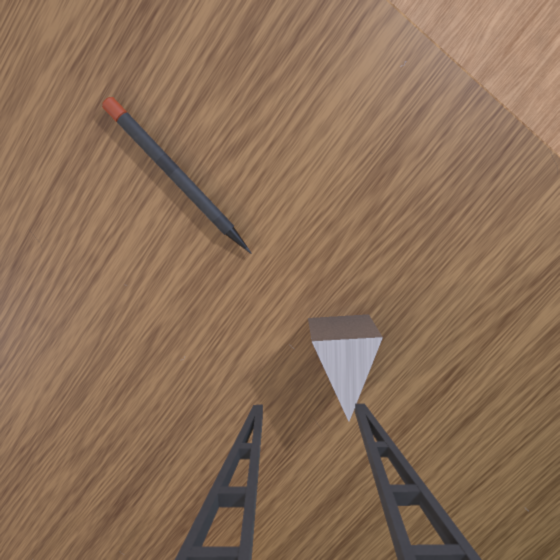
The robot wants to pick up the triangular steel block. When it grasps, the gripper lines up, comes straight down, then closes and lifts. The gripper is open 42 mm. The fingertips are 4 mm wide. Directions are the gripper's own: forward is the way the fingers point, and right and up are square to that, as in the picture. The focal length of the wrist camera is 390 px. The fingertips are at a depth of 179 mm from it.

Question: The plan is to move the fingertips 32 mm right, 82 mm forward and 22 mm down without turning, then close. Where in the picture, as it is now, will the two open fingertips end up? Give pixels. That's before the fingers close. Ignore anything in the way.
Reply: (317, 366) and (380, 365)

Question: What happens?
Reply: It's held firmly, and lifts cleanly.
